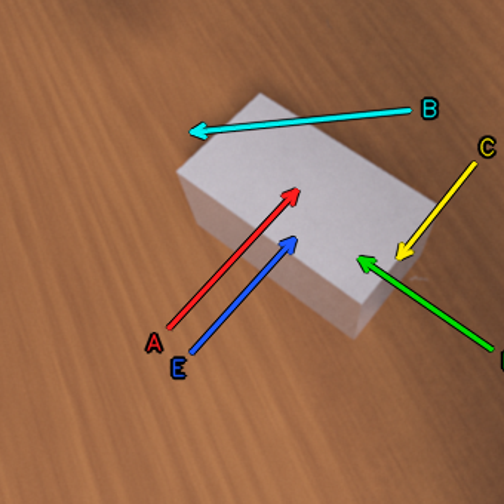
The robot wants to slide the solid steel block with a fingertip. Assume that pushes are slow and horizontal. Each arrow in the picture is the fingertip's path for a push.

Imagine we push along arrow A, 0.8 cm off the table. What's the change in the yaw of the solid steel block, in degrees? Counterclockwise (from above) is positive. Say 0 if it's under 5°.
-49
